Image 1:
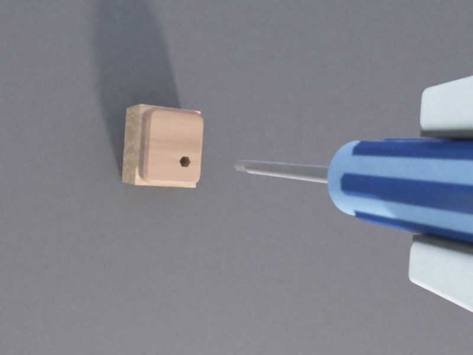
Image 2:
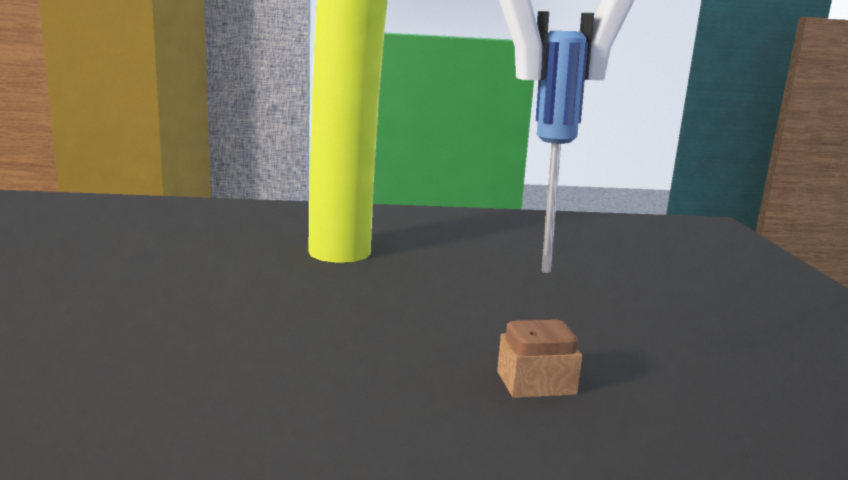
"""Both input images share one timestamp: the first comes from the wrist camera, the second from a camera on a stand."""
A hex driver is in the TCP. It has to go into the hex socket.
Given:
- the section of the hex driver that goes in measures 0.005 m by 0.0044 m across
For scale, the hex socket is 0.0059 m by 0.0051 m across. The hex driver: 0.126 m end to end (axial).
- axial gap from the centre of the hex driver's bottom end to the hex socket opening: 0.0408 m
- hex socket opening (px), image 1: (185, 161)
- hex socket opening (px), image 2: (534, 333)
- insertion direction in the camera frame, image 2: [-0.06, 0.95, 0.31]
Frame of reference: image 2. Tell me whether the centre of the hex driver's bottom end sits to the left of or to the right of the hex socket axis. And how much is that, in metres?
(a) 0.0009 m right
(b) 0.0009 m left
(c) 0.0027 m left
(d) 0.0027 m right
d
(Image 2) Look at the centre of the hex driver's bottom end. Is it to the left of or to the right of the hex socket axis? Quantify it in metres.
right, 0.0027 m
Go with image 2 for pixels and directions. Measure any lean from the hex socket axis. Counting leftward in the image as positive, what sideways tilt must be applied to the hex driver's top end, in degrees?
-2°
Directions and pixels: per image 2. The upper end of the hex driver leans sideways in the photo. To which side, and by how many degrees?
Left, 2°
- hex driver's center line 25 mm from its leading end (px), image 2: (549, 227)
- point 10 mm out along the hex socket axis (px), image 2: (536, 317)
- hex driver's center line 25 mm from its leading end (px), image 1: (269, 168)
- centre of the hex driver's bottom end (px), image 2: (546, 271)
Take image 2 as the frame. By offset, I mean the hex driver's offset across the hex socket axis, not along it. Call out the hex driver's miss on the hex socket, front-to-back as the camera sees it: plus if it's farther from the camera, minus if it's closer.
-7.8 mm
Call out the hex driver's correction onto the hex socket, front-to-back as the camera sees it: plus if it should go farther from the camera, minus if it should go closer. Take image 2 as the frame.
+7.8 mm
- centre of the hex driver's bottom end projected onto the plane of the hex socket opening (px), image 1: (200, 163)
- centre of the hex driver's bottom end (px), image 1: (239, 165)
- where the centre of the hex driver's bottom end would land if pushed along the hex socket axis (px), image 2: (538, 339)
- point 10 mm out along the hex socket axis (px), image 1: (192, 162)
